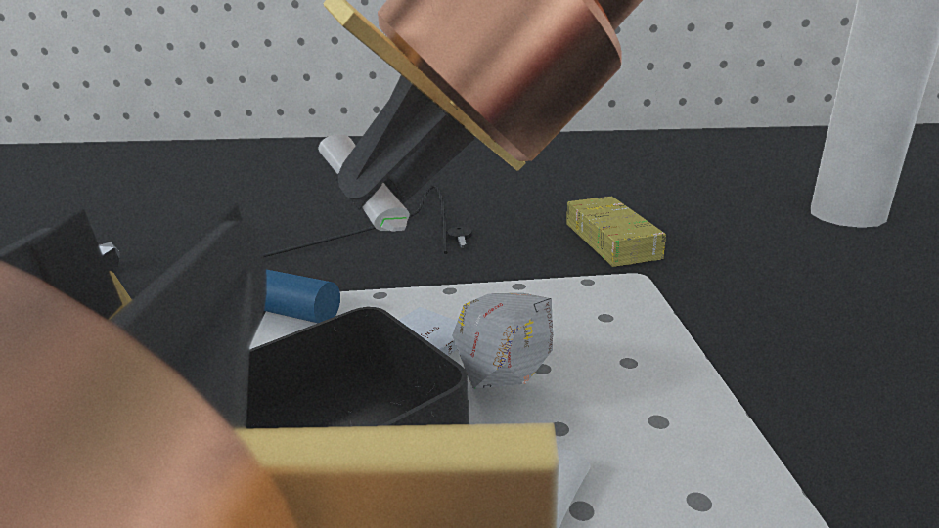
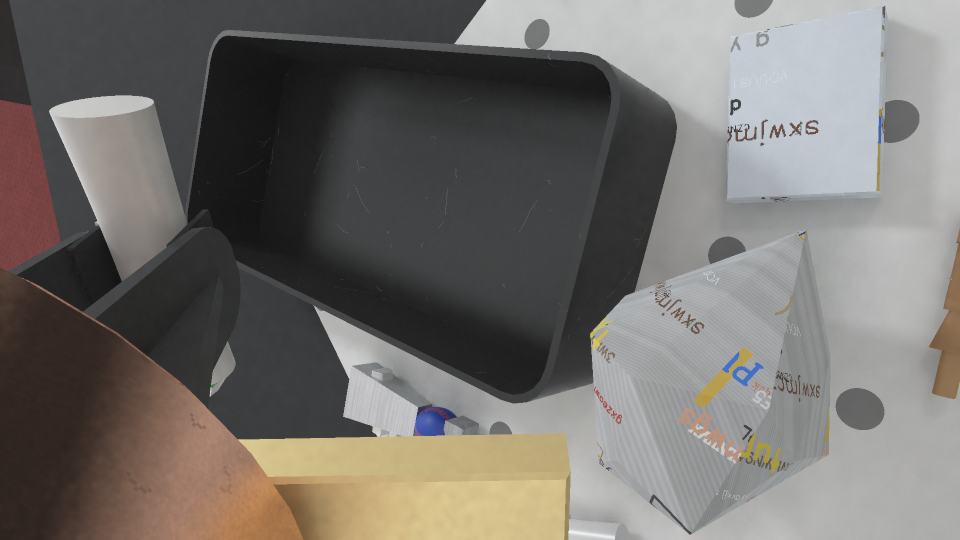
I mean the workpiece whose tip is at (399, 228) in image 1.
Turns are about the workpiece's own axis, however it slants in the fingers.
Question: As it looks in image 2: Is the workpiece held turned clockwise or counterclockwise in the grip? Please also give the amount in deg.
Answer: Clockwise, 24°
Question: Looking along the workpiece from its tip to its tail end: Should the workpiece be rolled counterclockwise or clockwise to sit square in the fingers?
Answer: Clockwise
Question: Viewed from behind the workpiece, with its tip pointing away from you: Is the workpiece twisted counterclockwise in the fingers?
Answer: No
